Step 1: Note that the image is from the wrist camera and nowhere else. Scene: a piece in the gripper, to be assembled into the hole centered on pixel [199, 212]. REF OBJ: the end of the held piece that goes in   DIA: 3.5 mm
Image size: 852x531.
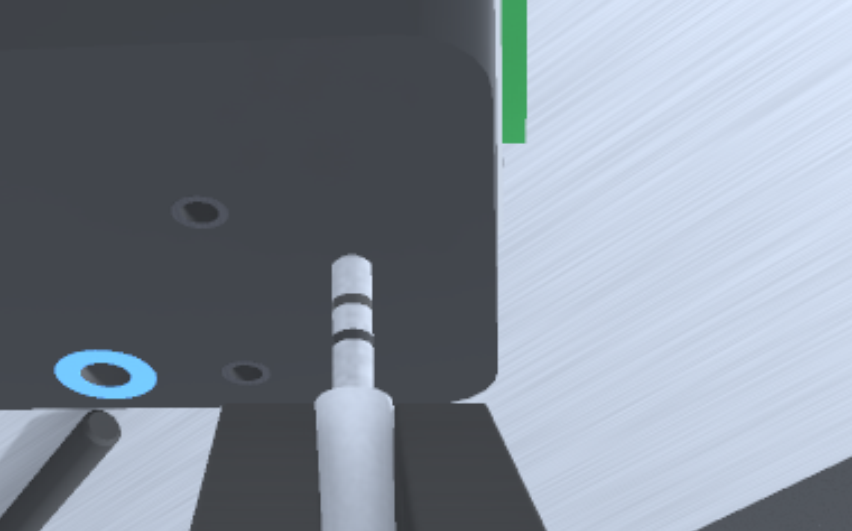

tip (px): [351, 261]
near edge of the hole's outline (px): [199, 201]
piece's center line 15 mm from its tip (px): [353, 414]
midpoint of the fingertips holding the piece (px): [353, 477]
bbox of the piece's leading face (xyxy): [337, 254, 365, 268]
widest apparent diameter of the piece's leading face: 28 px
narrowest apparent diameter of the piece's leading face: 14 px
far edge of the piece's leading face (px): [350, 268]
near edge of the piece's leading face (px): [352, 254]
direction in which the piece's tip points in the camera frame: [0.00, -0.92, 0.39]
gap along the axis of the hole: 13.4 mm
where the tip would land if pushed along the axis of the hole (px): [356, 136]

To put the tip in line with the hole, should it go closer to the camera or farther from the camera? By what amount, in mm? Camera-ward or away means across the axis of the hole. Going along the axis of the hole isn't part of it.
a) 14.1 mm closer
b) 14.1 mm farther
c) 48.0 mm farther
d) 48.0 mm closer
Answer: b

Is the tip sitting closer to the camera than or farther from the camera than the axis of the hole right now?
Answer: closer

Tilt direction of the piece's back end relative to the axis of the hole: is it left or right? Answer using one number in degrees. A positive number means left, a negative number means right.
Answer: -3

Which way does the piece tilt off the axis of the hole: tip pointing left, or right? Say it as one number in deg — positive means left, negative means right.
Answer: 3
